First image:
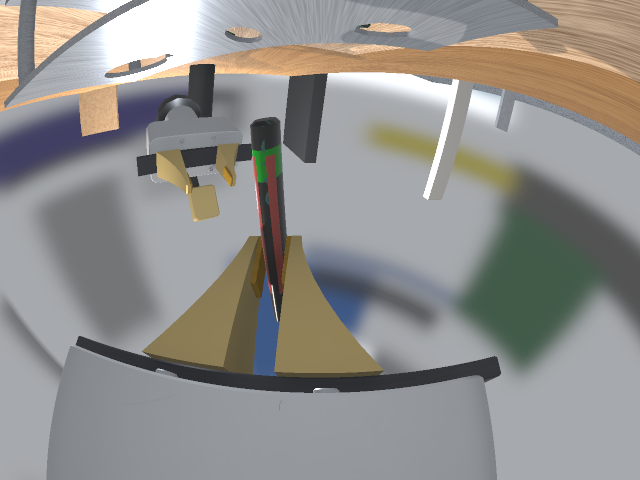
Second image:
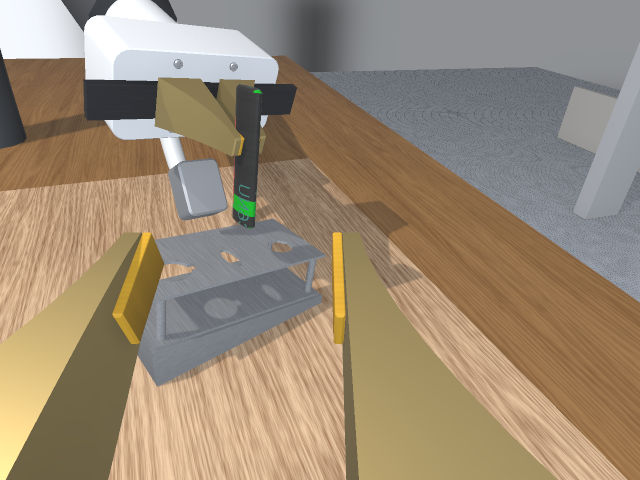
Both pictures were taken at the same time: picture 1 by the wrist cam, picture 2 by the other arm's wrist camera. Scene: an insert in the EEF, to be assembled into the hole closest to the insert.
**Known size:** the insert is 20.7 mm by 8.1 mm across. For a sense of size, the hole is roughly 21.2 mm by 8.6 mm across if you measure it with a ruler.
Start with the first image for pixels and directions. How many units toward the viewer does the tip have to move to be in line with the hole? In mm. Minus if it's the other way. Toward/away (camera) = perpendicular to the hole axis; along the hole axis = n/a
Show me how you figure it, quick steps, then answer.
The first image: tip at (265, 118), hole at (245, 35)
The second image: tip at (243, 222), hole at (231, 257)
Let g be the gap along the axis, d the offset away from the first image's camera, and s the offset to the right in the first image
s ≈ 4.1 mm
In the first image it looks 25.3 mm out along the axis: 0.97 g + 0.24 d - 0.01 s = 25.3
In the second image it looks 20.5 mm out along the axis: 0.87 g - 0.47 d + 0.16 s = 20.5
Solving: g = 25.1 mm, d = 4.2 mm
Answer: 4.2
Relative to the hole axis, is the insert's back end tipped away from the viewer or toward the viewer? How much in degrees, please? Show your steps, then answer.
If it were straight, the insert would be seen about 95° from end-on
It's seen about 93° from end-on
Its back end leans 95 - 93 = 2° toward the viewer, so its tip points away from the viewer
Answer: Toward, 2 degrees
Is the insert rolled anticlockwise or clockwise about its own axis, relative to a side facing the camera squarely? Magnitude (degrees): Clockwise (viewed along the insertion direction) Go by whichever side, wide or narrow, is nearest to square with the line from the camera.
Anticlockwise, 12 degrees
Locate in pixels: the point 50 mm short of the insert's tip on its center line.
(277, 259)
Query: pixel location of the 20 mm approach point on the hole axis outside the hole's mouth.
(249, 104)
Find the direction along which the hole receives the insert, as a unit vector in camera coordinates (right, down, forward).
[-0.03, -0.84, -0.55]
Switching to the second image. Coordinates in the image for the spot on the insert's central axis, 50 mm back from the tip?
(247, 136)
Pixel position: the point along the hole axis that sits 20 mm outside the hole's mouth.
(233, 227)
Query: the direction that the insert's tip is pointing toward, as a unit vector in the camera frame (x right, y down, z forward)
[-0.11, 0.89, 0.43]
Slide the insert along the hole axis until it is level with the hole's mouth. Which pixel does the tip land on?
(239, 260)
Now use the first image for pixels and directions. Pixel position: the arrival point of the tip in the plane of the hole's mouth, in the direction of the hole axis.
(260, 37)
